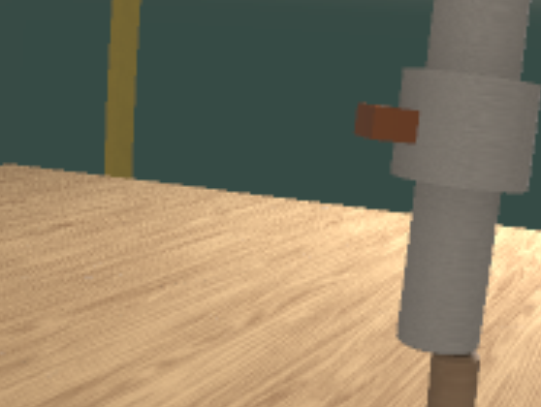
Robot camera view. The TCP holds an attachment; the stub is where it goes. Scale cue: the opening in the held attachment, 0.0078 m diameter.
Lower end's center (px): (437, 342)
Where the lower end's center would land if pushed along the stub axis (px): (436, 349)
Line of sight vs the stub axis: 72°

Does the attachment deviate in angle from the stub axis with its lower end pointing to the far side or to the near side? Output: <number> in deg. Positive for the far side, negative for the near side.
-2

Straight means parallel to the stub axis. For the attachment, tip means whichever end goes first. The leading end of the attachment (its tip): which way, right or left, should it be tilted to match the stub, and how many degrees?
Right, 3°

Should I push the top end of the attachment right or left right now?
Left
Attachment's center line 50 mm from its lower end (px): (480, 11)
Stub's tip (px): (456, 350)
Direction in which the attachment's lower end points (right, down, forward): [-0.12, 0.98, 0.14]
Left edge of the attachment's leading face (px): (396, 336)
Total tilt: 3°
